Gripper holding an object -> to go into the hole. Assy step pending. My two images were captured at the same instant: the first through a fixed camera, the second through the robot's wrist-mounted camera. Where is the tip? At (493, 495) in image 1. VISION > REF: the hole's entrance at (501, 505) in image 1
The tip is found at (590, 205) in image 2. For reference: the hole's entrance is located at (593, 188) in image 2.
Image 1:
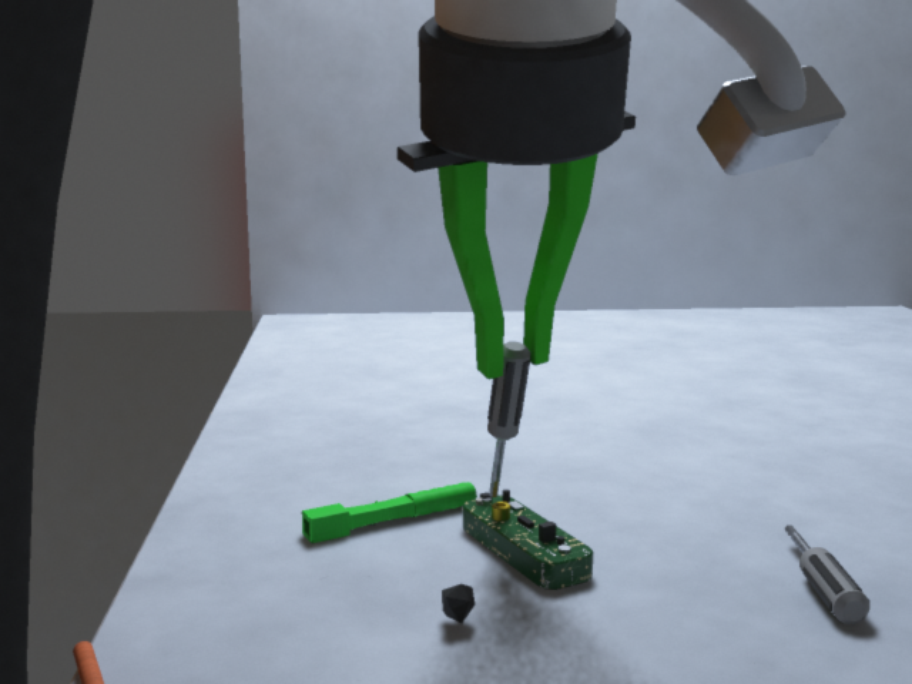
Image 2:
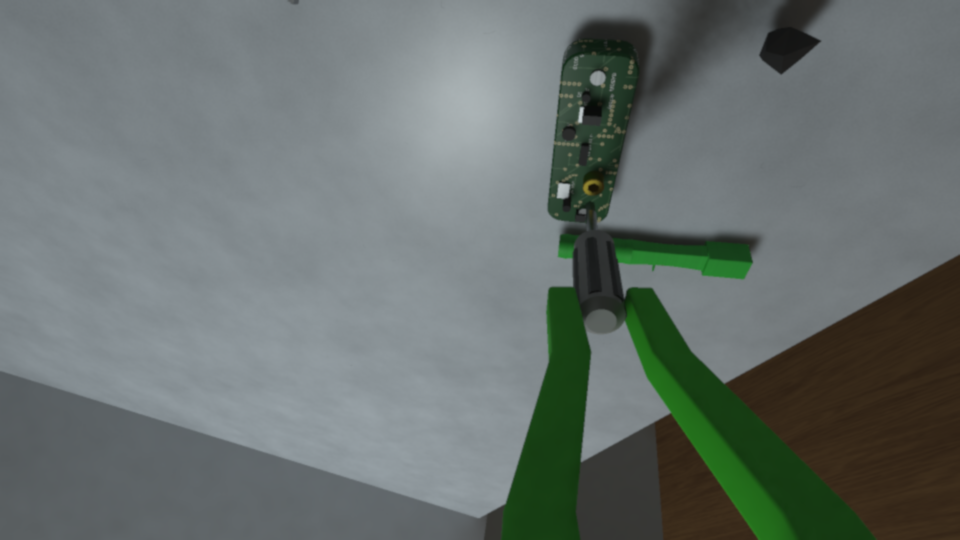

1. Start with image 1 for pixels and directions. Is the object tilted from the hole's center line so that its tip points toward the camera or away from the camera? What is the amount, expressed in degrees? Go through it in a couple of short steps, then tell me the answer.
If it were straight, the object would be seen about 68° from end-on
It's seen about 55° from end-on
Its rear end leans 68 - 55 = 13° toward the camera, so its tip points away from the camera
So: Away, 13 degrees
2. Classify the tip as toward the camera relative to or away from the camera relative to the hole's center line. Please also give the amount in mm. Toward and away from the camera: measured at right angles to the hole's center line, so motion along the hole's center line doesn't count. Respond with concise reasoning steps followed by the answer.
Image 1: tip at (493, 495), hole at (501, 505)
Image 2: tip at (590, 205), hole at (593, 188)
Let g be the gap along the axis, d the offset away from image 1's camera, and s the offset to the right in image 1
s ≈ -4.0 mm
In image 1 it looks 4.7 mm out along the axis: 0.93 g + 0.38 d = 4.7
In image 2 it looks -1.3 mm across the axis (right is positive): -0.62 d - 0.79 s = -1.3
Solving: g = 2.1 mm, d = 7.2 mm
So: Away, 7.2 mm
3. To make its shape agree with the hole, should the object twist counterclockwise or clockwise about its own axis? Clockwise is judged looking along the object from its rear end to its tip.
Clockwise
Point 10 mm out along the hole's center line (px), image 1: (501, 486)
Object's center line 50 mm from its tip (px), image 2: (595, 261)
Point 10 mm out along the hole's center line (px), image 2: (593, 202)
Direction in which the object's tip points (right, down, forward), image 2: [0.15, -0.54, 0.83]
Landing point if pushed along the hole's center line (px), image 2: (590, 202)
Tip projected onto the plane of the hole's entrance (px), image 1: (493, 499)
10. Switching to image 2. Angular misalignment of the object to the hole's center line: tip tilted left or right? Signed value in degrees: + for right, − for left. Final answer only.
-3
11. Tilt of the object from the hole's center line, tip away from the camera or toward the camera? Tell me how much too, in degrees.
Away, 15 degrees
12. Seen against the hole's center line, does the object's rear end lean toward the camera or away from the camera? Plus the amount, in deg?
Toward, 15 degrees
